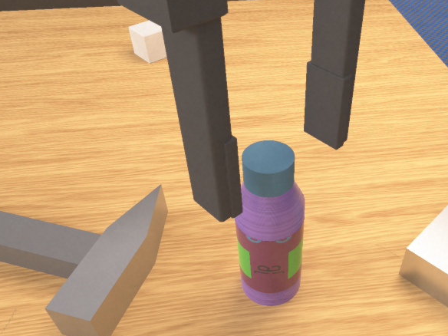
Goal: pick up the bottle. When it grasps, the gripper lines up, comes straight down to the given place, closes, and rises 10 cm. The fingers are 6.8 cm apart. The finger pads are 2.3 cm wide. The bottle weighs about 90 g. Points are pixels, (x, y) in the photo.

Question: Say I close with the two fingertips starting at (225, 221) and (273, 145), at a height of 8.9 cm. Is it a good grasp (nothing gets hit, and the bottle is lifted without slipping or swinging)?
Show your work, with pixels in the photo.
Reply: Way in: clear.
The fingers overlap it by 2.1 cm from their tips.
Width at the pads: 2.9 cm
Once gripped, the pads press on it about 25° from head-on.
Weight: about 90 g
Center of mass: (270, 233), 0.7 cm horizontally from the middle of where it's gripped
The pads can hold that.
Answer: Yes
